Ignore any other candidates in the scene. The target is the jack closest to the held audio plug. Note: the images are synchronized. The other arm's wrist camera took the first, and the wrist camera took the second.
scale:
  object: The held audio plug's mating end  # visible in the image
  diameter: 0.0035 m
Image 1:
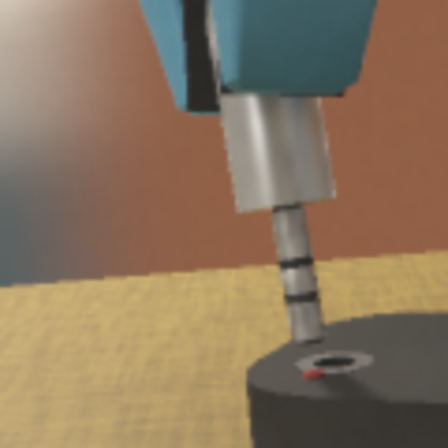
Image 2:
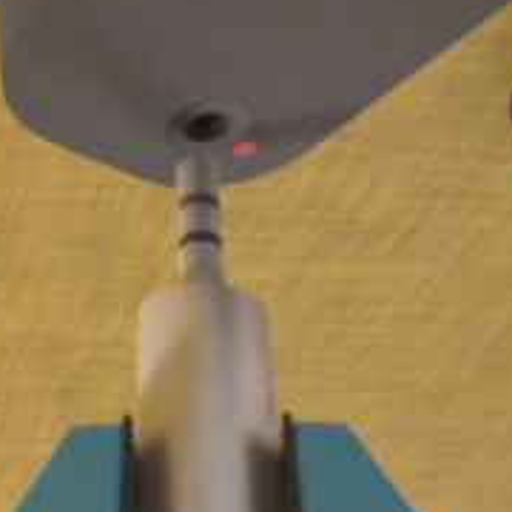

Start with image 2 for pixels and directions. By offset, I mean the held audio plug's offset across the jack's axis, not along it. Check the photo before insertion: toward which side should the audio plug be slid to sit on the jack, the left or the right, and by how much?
The right, 1.6 mm
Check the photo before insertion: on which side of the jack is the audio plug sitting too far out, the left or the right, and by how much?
The left, 1.6 mm
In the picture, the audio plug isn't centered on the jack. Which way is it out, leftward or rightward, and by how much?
Leftward, 1.6 mm
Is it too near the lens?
No
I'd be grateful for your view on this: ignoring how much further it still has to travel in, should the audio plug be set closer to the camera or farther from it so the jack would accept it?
closer
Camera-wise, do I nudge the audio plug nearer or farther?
nearer
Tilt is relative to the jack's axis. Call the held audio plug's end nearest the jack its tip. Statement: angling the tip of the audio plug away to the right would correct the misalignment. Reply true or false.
false
